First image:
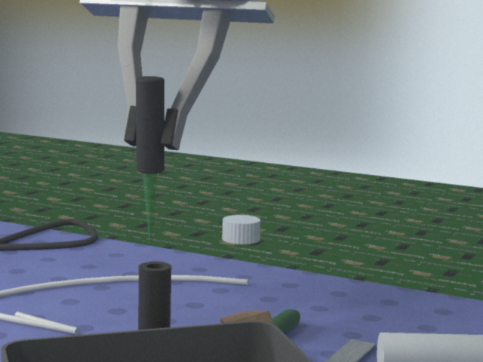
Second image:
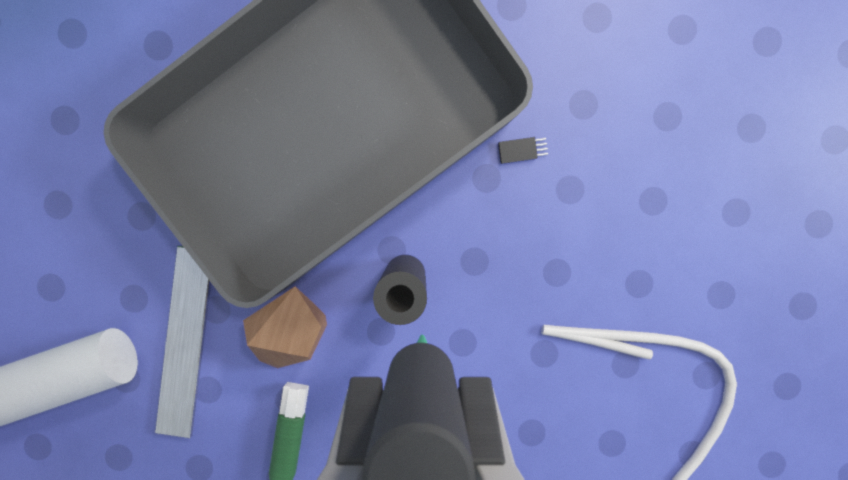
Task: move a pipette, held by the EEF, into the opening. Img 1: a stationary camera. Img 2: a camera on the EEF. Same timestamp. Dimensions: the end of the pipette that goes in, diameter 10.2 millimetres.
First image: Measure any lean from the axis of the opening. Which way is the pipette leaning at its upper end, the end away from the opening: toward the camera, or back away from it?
Toward the camera

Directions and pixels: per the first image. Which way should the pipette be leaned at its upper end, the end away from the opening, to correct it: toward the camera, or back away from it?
Back away from it

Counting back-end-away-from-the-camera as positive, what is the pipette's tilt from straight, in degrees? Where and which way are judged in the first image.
-3 degrees

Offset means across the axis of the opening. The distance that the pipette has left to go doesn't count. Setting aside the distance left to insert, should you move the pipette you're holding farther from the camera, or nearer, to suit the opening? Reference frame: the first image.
Nearer

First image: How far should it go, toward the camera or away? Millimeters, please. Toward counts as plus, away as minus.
+14.8 mm

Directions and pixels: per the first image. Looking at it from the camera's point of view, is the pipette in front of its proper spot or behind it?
behind

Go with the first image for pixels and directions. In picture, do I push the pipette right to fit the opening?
Yes

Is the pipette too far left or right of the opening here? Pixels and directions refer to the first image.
left

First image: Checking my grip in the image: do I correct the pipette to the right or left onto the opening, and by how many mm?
Right, 3.0 mm
